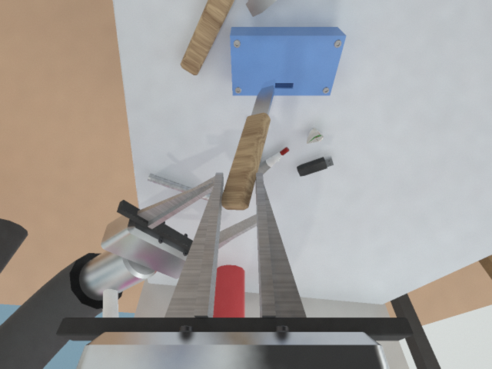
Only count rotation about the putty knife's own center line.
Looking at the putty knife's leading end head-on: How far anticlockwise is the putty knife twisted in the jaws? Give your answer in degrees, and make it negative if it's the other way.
-29

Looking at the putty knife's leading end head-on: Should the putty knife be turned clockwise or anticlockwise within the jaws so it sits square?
Anticlockwise
